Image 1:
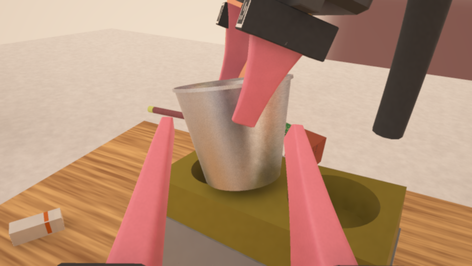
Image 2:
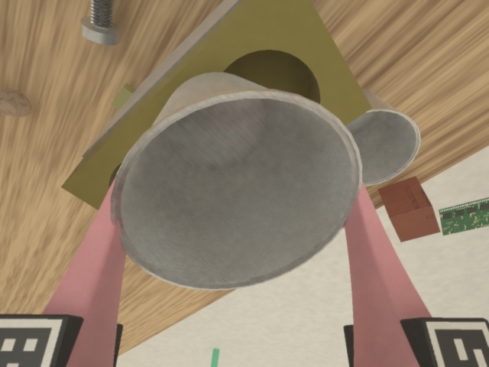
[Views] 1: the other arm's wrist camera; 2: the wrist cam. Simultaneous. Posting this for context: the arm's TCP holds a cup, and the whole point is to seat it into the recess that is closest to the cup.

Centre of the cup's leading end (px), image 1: (242, 174)
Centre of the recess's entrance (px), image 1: (225, 166)
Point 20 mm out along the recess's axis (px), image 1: (224, 143)
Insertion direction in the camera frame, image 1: [0.07, 0.92, 0.38]
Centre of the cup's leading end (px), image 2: (216, 126)
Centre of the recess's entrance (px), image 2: (265, 108)
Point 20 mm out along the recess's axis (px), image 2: (270, 126)
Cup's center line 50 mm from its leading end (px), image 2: (236, 184)
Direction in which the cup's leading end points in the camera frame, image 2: [-0.22, -0.58, 0.78]
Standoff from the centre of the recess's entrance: 4.7 mm
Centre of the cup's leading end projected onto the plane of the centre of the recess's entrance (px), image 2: (217, 122)
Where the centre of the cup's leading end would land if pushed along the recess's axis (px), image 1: (243, 180)
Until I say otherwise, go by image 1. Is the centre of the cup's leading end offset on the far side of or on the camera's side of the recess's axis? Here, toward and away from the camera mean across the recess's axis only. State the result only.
Camera's side
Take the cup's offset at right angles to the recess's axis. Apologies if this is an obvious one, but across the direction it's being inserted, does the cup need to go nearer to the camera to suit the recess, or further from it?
further
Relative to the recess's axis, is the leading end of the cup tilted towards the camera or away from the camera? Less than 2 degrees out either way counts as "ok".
Towards
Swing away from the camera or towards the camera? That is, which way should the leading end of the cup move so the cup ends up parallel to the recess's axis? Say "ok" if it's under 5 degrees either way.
Away
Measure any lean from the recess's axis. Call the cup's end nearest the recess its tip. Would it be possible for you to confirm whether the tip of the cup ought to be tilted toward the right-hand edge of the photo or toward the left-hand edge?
It ought to be tilted toward the left-hand edge.
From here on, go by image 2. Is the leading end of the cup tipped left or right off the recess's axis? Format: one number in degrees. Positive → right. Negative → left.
-10
